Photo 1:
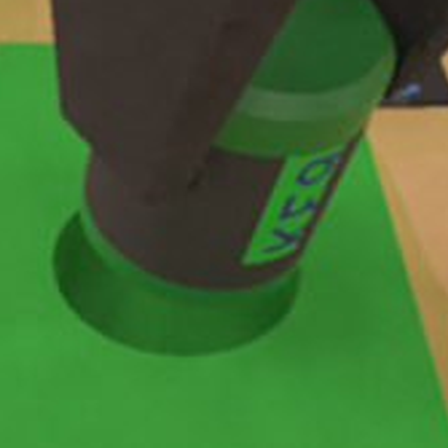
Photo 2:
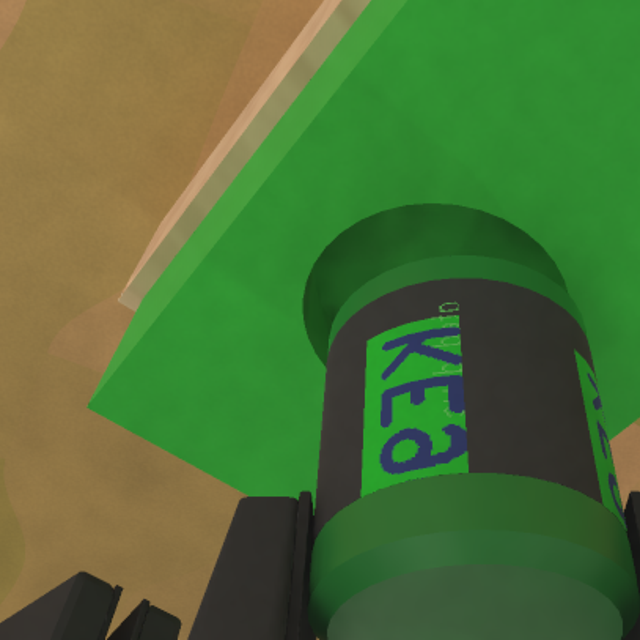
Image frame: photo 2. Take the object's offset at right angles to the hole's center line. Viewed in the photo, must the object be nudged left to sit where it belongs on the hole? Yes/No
Yes
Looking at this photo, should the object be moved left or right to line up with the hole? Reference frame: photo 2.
It should be moved left.
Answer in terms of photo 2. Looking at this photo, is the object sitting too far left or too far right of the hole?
It's sitting too far right.
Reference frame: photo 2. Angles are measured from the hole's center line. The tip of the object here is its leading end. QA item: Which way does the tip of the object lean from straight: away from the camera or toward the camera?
The tip leans 10° toward the camera.
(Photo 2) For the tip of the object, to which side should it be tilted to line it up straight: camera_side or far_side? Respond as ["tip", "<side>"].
["tip", "far_side"]
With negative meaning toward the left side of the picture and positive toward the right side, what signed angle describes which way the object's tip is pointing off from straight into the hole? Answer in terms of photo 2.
-4°
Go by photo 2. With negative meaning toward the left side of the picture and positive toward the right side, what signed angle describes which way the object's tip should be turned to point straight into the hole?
+4°
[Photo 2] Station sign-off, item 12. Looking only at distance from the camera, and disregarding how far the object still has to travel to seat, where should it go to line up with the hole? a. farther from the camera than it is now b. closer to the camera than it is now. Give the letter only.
a
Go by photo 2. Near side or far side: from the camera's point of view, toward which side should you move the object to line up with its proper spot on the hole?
Far side
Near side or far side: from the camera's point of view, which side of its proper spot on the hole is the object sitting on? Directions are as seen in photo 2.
Near side
